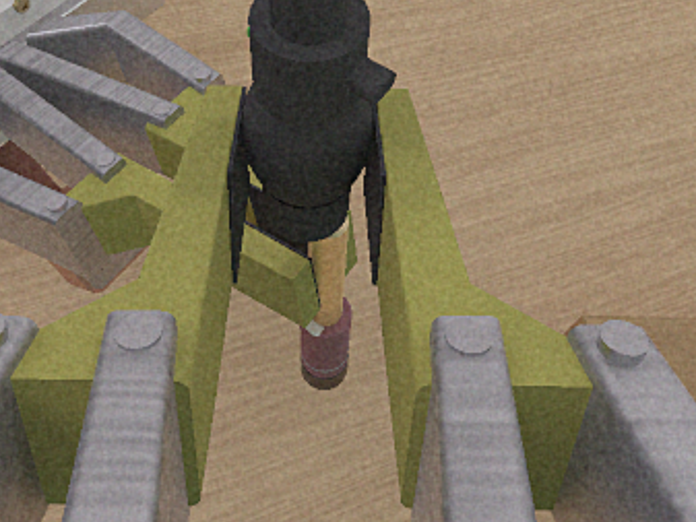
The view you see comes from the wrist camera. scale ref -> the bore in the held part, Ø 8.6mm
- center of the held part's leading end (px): x=306, y=205
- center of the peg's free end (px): x=328, y=219
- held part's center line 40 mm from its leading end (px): x=308, y=54
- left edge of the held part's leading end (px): x=263, y=204
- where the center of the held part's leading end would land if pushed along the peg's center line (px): x=306, y=232

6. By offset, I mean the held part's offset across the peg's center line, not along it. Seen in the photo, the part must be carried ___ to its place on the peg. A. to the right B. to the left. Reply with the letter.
A

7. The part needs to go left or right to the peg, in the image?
Right

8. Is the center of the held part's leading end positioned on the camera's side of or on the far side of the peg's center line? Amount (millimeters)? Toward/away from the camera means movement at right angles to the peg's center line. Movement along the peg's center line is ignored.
camera's side, 3.0 mm

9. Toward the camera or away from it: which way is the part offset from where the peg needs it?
Toward

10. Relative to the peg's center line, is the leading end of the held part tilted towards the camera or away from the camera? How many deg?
away, 1 degree
